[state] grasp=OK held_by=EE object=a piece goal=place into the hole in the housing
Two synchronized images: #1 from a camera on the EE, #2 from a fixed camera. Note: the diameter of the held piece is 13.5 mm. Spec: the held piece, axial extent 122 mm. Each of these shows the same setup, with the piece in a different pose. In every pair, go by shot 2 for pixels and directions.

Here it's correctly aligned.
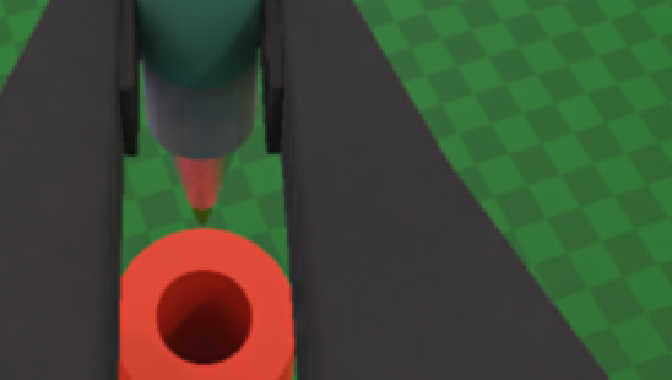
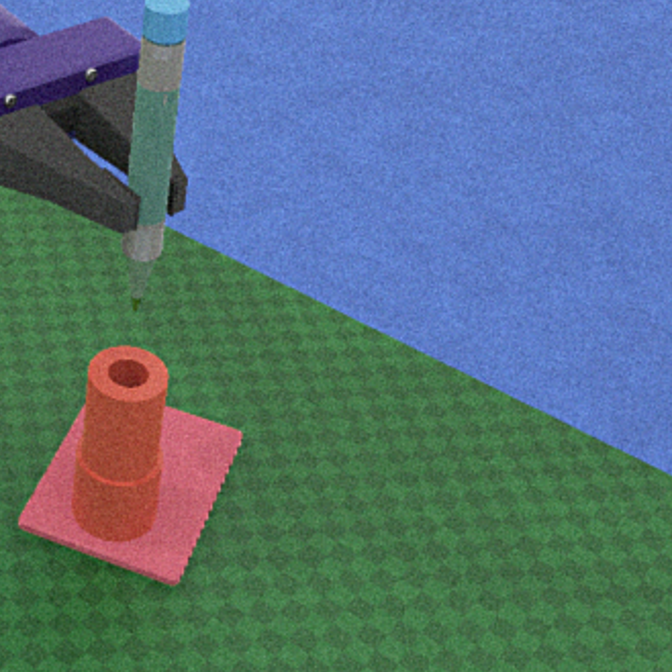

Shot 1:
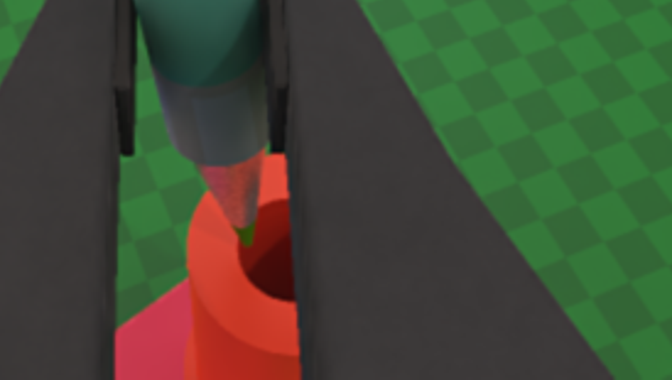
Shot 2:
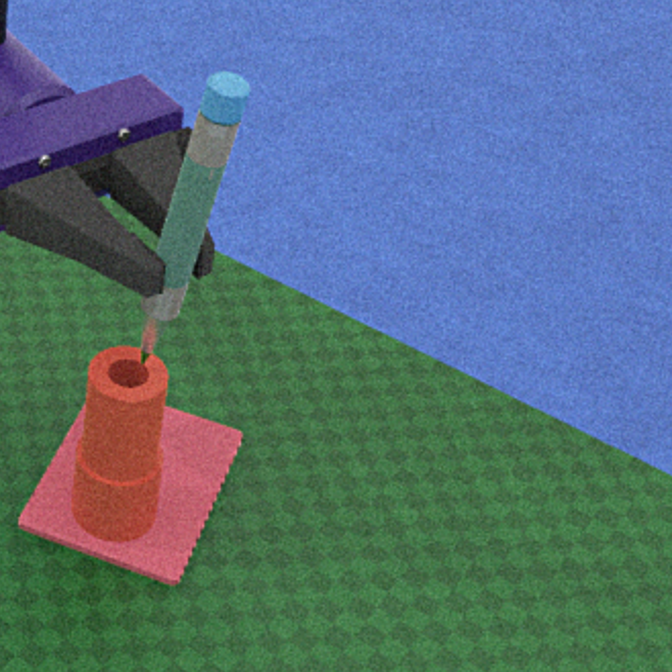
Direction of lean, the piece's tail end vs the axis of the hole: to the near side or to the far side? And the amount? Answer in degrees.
0°
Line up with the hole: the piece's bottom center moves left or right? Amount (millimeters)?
5 mm left
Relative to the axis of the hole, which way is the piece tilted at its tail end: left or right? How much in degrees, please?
8° right
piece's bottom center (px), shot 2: [142, 362]
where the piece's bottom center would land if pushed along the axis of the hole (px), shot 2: [142, 367]

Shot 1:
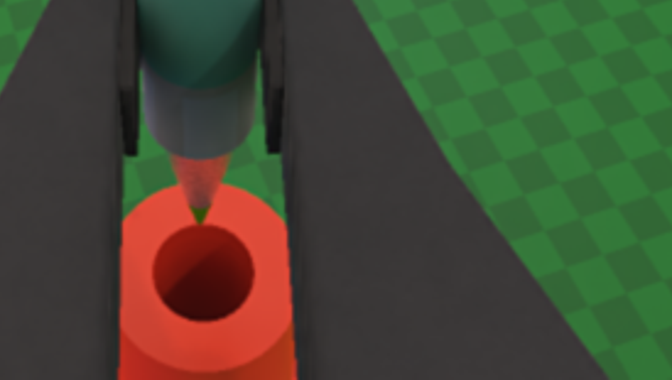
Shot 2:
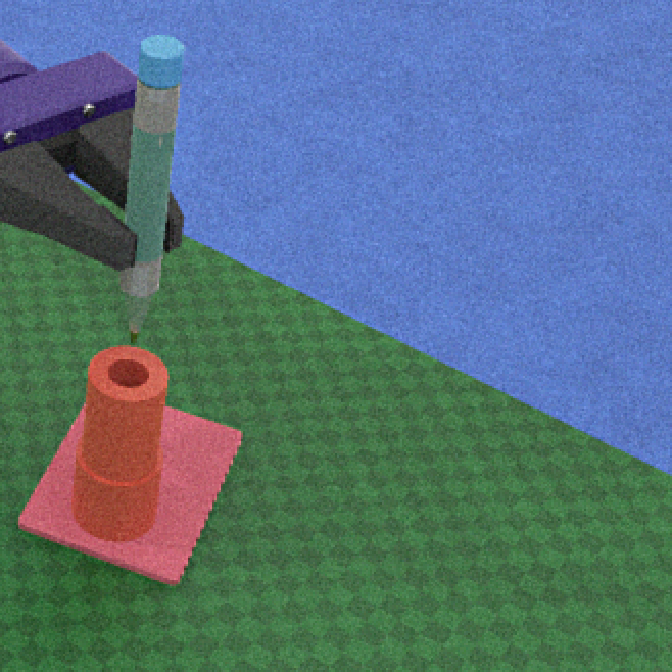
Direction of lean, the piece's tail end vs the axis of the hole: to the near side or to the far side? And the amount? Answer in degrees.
0°
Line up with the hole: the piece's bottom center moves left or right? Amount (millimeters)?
1 mm left
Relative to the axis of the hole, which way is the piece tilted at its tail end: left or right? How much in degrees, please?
0°
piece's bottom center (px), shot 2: [133, 343]
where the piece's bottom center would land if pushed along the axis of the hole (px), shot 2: [129, 373]

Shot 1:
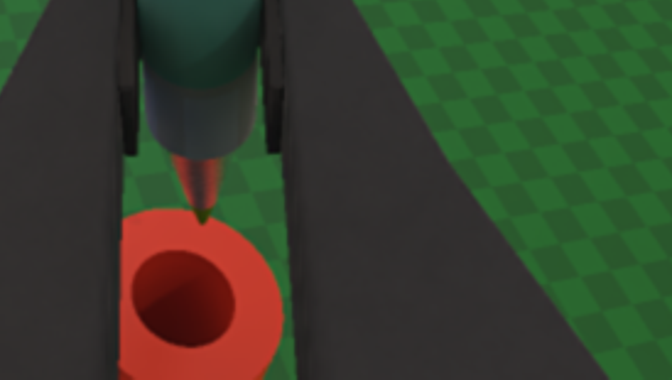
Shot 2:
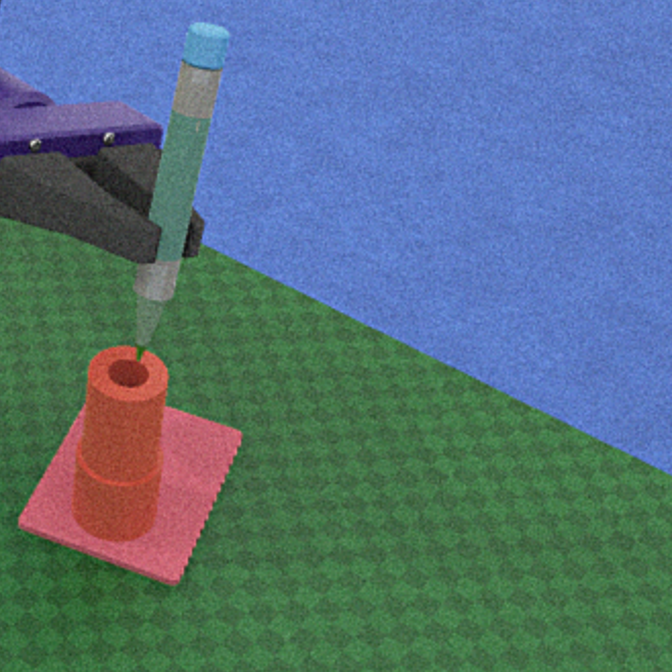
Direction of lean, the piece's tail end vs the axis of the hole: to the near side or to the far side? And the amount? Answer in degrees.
15° to the far side
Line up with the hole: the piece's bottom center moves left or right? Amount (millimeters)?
3 mm left
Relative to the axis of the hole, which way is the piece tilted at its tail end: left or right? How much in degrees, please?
5° right
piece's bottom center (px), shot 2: [138, 360]
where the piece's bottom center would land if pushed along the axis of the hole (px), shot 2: [135, 382]

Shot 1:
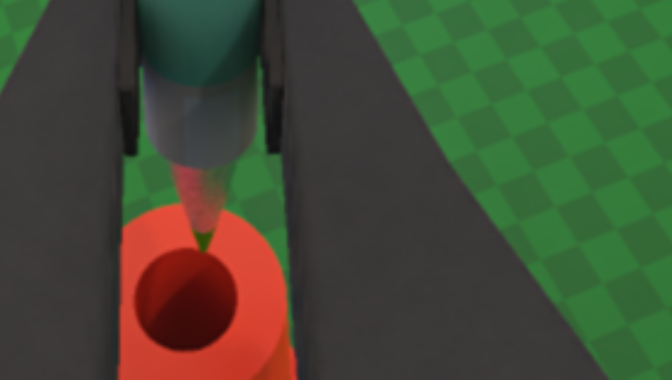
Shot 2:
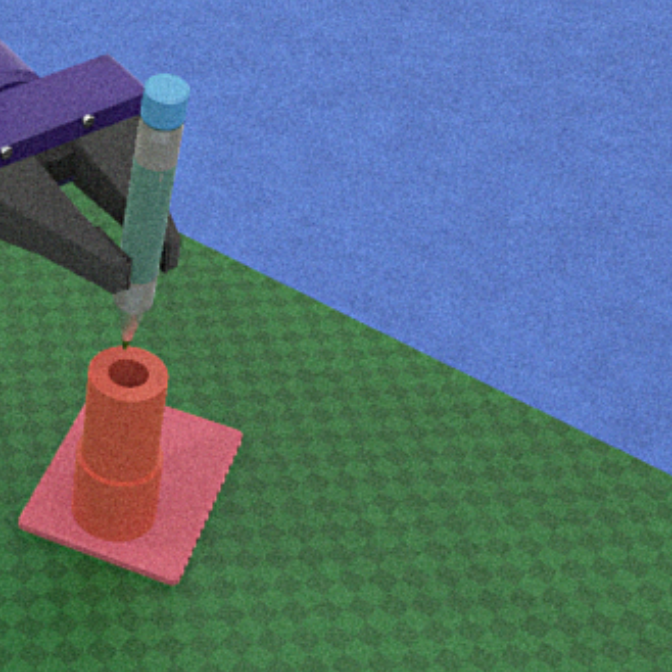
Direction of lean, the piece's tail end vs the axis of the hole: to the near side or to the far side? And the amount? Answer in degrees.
9° to the near side
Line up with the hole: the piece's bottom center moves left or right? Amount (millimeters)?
2 mm right
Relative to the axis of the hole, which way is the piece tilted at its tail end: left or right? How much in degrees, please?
2° right
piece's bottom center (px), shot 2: [124, 349]
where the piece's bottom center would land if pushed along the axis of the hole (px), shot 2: [121, 378]
